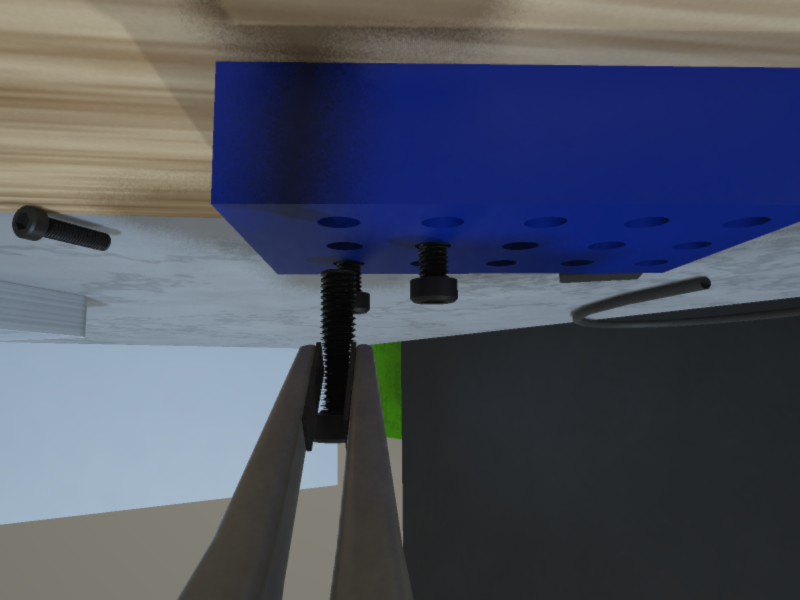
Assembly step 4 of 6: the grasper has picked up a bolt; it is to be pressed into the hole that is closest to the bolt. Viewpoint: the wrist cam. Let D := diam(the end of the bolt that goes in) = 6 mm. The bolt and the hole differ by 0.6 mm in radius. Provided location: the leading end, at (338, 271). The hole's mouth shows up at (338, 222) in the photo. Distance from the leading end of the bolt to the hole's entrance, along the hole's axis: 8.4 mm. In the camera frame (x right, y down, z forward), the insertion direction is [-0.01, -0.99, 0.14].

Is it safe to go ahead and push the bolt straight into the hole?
Yes. It's lined up and straight, so guide it straight in.
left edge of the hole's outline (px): (317, 222)
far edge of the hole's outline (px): (338, 228)
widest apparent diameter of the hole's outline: 43 px
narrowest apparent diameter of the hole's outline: 11 px
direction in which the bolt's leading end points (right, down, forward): [-0.01, -0.99, 0.14]
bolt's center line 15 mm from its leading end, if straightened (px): (338, 363)
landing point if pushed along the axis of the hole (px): (338, 222)
